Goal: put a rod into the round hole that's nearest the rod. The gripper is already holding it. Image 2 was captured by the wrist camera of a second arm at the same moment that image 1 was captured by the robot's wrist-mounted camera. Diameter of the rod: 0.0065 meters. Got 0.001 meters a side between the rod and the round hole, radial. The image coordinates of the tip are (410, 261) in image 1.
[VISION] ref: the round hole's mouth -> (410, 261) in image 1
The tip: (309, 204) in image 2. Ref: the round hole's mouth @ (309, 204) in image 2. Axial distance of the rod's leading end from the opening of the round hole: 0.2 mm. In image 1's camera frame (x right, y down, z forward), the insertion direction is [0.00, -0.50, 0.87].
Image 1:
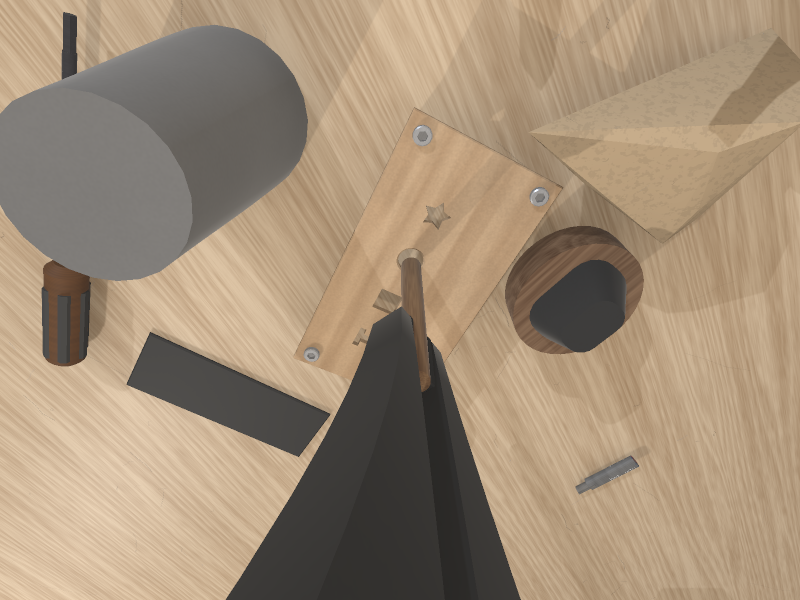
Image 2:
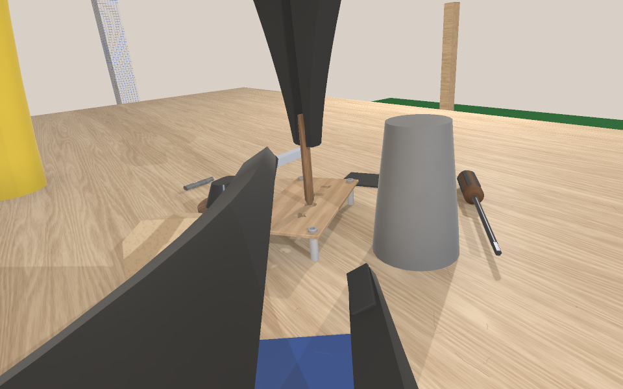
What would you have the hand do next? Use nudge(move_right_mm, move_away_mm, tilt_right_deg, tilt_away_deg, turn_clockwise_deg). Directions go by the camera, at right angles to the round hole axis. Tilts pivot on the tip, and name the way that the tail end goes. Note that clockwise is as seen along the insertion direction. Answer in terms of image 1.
nudge(0.0, 0.0, 0, 0, 0)
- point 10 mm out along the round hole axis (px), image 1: (411, 274)
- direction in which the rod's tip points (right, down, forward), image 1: [0.00, -0.50, 0.87]
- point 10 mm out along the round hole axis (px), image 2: (308, 191)
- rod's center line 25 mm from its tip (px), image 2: (307, 170)
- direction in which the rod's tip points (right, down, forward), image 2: [0.08, 0.93, 0.36]
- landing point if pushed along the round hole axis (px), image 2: (309, 204)
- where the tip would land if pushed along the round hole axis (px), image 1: (410, 261)
